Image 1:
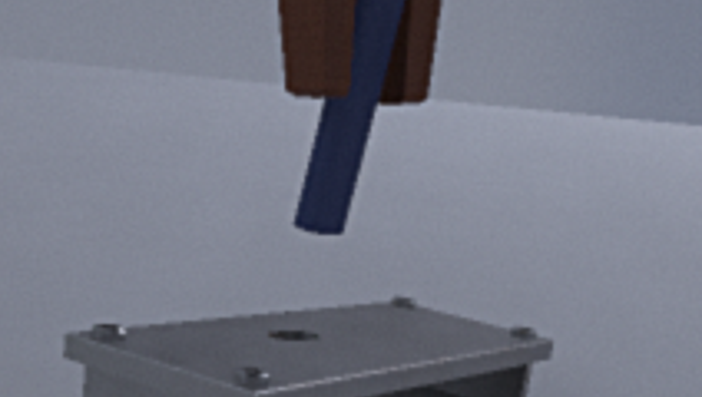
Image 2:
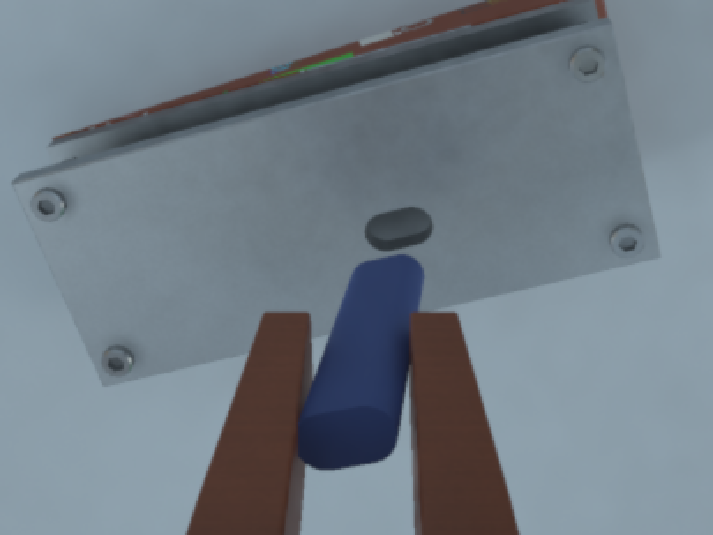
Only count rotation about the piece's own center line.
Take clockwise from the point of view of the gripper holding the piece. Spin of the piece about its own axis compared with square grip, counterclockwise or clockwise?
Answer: Counterclockwise
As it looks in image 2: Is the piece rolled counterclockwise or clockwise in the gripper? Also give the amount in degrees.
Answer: Counterclockwise, 14 deg
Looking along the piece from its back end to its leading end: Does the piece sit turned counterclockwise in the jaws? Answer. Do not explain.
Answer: Yes
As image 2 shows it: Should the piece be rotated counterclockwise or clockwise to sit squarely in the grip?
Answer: Clockwise
